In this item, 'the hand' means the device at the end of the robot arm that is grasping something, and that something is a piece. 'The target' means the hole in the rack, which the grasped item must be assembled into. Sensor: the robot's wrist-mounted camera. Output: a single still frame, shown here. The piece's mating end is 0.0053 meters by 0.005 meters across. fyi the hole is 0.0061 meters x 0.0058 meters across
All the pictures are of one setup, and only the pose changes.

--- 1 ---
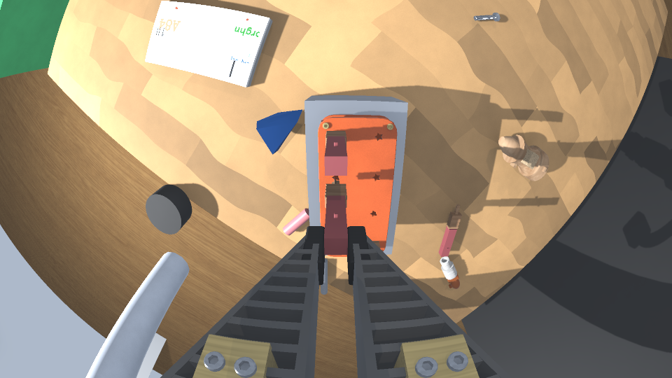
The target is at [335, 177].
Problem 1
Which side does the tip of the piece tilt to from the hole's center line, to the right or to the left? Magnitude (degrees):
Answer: 0 degrees

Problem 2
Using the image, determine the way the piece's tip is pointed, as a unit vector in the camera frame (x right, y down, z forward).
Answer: [0.00, -0.42, 0.91]

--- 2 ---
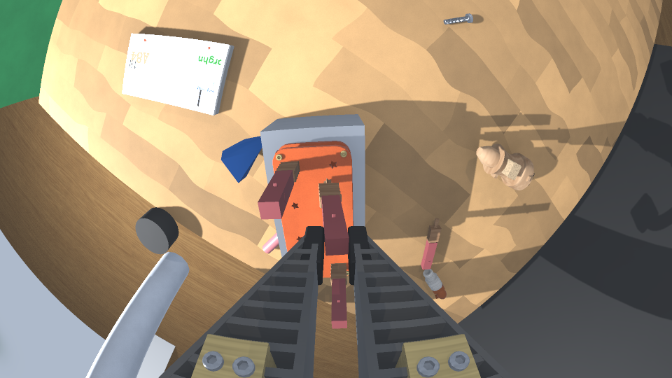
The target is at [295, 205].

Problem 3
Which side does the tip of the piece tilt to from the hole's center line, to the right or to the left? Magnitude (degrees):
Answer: 5 degrees left

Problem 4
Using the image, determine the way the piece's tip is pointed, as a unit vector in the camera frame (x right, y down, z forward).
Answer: [-0.09, -0.43, 0.90]

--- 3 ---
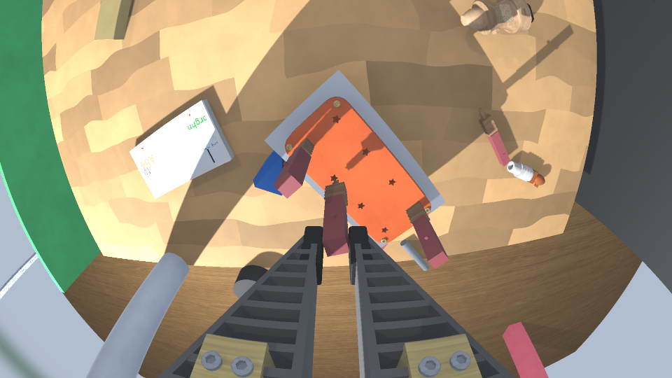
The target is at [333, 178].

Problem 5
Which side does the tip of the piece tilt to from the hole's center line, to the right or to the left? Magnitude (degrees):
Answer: 1 degree left

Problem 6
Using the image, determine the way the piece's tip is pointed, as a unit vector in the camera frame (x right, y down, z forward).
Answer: [0.00, -0.42, 0.91]

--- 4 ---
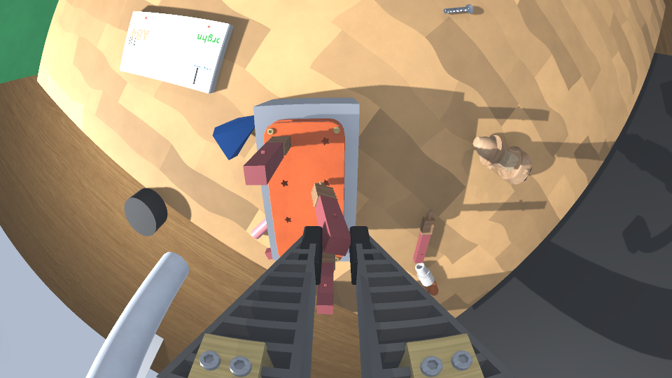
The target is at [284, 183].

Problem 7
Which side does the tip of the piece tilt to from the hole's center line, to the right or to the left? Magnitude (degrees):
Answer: 9 degrees left

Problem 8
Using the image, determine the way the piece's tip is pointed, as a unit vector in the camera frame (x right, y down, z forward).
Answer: [-0.17, -0.40, 0.90]
